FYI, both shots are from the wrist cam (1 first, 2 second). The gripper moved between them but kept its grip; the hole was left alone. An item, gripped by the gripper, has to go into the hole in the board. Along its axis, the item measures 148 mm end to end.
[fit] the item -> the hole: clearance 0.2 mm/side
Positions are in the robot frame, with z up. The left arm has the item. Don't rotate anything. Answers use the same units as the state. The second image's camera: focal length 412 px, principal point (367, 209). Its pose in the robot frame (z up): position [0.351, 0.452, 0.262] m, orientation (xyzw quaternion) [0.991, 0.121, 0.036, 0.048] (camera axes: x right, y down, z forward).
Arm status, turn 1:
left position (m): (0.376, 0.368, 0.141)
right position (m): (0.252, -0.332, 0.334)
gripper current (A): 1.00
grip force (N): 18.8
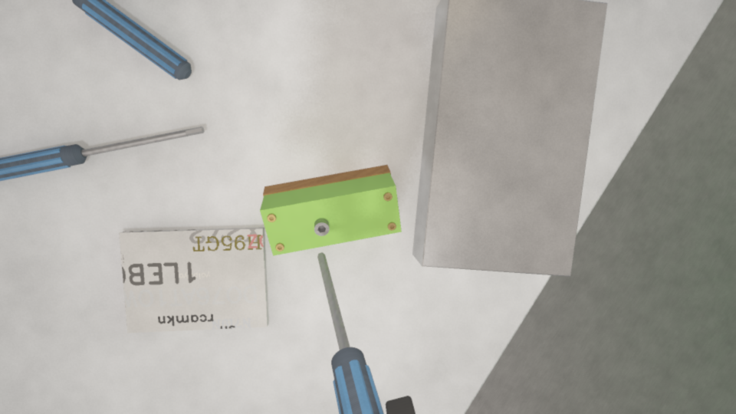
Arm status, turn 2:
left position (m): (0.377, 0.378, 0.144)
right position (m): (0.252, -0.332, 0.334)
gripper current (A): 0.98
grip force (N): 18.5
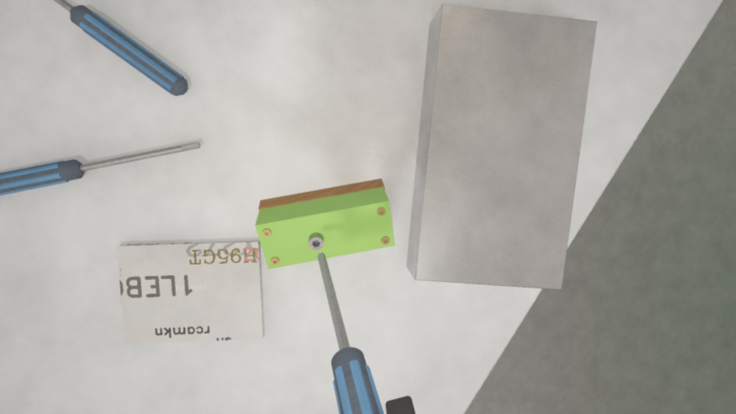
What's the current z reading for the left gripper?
0.144 m

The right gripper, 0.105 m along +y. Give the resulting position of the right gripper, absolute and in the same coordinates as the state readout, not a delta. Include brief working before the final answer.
Now at (0.252, -0.332, 0.334)
Move by (0.000, 0.105, 0.000)
x: 0.252 + 0.000 = 0.252
y: -0.332 + 0.105 = -0.227
z: 0.334 + 0.000 = 0.334
Answer: (0.252, -0.227, 0.334)
